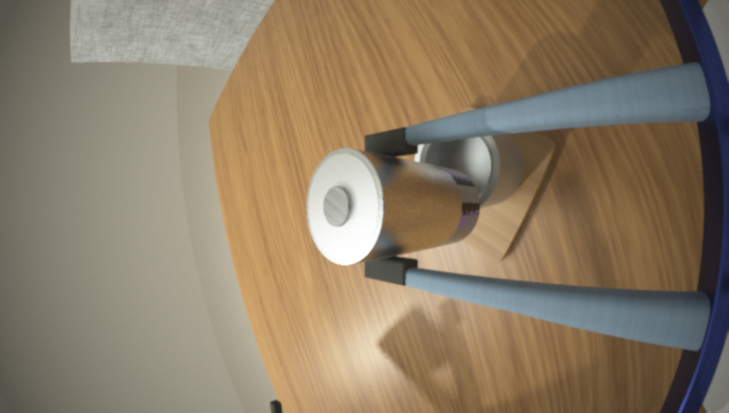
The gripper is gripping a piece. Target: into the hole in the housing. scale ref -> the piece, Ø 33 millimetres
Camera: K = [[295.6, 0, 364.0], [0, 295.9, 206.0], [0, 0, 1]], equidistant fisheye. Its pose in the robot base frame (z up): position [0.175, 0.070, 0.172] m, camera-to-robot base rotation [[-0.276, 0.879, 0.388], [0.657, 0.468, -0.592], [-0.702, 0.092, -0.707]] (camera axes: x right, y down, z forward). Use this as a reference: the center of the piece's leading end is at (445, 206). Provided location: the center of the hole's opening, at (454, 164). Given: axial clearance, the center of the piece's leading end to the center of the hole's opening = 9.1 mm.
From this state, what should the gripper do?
Tilt the piece's rear end 5.2 degrees down in the image, pivoting on its tip. Shift the piece 18 mm up in the image and 1 mm towards the camera. Then slide it straight in.
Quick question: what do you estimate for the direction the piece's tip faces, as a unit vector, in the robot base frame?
[0.08, 0.04, -1.00]
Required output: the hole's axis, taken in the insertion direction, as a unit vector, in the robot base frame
[0.00, 0.00, -1.00]
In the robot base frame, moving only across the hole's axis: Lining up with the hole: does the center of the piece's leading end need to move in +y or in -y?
-y
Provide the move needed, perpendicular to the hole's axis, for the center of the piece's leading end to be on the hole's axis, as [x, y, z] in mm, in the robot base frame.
[-16.5, -8.1, 0.0]
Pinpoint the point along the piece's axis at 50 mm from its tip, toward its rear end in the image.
(366, 206)
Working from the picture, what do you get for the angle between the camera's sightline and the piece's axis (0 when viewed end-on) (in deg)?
28.8 degrees
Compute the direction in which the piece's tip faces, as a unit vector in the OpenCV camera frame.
[0.70, 0.00, 0.71]
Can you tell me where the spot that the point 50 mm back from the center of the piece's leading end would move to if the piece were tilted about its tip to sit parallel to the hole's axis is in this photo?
(366, 221)
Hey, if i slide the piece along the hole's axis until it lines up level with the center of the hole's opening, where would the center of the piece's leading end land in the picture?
(455, 204)
